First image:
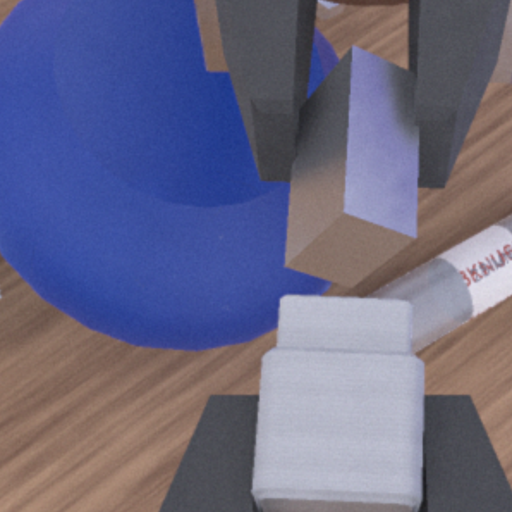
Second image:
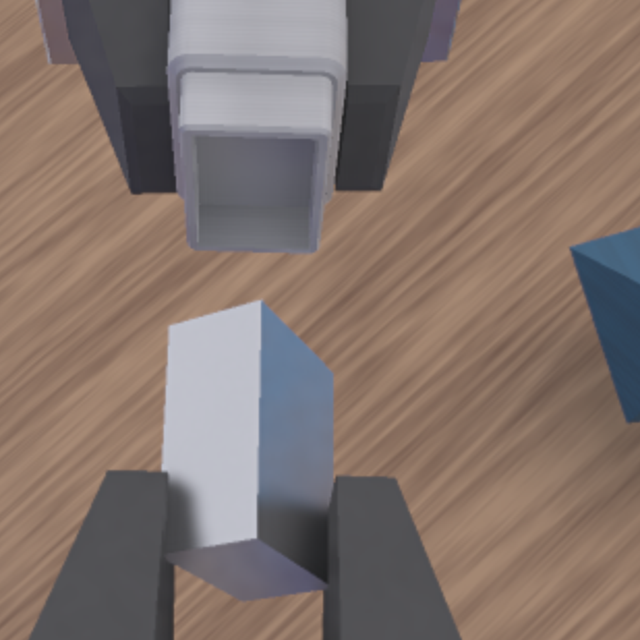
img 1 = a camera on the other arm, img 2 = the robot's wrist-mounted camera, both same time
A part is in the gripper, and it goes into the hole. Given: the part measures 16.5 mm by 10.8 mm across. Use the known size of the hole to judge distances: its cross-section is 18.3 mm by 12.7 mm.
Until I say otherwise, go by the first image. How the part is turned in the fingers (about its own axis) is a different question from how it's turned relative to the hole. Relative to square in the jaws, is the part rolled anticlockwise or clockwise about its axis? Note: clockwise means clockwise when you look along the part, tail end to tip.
anticlockwise
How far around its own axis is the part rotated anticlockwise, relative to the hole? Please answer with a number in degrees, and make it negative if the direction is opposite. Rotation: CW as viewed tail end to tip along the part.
30
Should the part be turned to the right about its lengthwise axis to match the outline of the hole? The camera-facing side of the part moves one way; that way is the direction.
no
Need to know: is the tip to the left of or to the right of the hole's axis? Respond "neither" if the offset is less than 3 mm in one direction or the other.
neither
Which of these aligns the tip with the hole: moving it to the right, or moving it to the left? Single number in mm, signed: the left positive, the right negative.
-0.3
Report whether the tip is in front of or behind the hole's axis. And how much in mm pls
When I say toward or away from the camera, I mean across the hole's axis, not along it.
6.3 mm behind
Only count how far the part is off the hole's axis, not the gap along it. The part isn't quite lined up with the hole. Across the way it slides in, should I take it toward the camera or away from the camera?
toward
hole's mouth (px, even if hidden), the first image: (346, 334)
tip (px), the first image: (348, 252)
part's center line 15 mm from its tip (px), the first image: (353, 156)
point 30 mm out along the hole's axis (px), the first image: (356, 126)
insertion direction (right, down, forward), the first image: [-0.05, 0.96, -0.29]
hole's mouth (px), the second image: (254, 196)
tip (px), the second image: (254, 350)
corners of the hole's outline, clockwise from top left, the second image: (190, 135), (319, 139), (309, 249), (197, 246)
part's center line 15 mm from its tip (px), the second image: (251, 479)
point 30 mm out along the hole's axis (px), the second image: (247, 454)
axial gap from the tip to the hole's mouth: 14.8 mm
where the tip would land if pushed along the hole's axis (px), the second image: (256, 232)
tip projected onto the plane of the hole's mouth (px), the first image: (342, 355)
